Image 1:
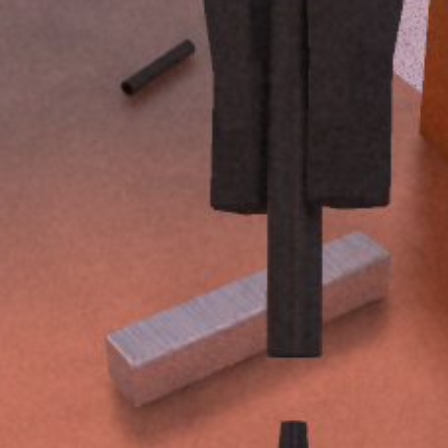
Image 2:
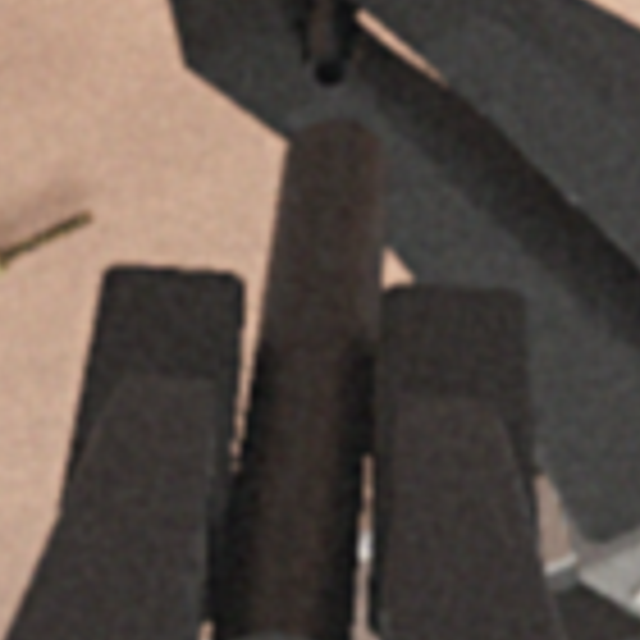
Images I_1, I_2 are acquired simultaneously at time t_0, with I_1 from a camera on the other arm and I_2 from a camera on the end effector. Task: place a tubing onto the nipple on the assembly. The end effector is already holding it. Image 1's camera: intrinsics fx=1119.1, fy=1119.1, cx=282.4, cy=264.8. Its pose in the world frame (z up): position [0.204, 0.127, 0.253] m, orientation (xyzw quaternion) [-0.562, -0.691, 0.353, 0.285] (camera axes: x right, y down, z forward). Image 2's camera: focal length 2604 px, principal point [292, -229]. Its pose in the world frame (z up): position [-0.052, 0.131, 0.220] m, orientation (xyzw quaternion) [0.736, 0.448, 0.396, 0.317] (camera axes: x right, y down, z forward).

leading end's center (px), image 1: [294, 357]
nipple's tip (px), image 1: [293, 421]
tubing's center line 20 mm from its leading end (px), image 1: [294, 199]
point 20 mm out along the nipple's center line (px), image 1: [297, 263]
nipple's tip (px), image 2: [328, 74]
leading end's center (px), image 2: [337, 164]
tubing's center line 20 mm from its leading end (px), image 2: [314, 359]
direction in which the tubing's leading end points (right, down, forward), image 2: [0.08, -0.40, 0.91]
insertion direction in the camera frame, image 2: [0.05, -0.42, 0.91]
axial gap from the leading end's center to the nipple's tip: 8.1 mm
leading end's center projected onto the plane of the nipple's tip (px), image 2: [341, 95]
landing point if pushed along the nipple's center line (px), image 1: [292, 422]
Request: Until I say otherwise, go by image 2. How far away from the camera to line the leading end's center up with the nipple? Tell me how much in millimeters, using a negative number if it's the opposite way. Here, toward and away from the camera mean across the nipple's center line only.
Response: -1.5
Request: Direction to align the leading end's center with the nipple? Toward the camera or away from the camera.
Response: toward
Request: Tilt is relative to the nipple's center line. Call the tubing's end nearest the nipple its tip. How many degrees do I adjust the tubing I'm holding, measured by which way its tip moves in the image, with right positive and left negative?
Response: -2°
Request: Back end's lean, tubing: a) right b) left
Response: b
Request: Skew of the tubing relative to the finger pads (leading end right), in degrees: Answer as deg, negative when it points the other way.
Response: 2
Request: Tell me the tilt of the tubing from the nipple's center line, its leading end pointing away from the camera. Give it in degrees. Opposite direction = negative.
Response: 1
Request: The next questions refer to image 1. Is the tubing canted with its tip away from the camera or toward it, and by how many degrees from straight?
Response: Tip toward the camera, 2°
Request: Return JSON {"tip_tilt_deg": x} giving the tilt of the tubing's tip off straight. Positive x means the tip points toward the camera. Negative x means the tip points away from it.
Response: {"tip_tilt_deg": 2}
